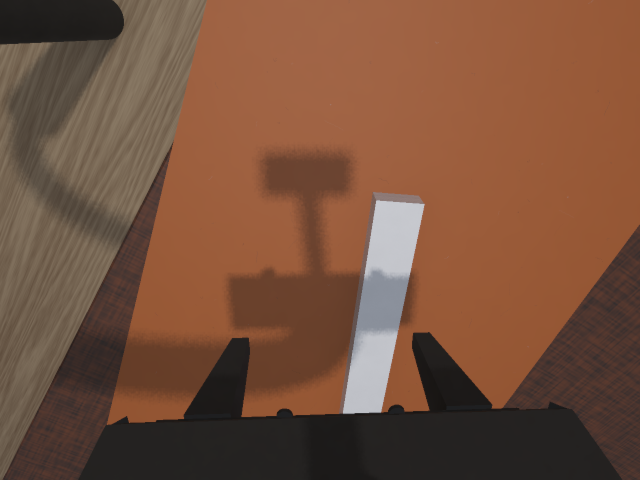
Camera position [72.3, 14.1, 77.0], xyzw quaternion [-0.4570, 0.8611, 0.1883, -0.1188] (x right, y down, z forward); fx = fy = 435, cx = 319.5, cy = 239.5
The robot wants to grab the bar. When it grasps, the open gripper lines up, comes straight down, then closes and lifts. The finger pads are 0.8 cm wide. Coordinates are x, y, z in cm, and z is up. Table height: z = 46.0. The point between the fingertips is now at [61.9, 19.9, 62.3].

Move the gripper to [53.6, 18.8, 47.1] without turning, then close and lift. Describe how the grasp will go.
It's held firmly, and lifts cleanly.
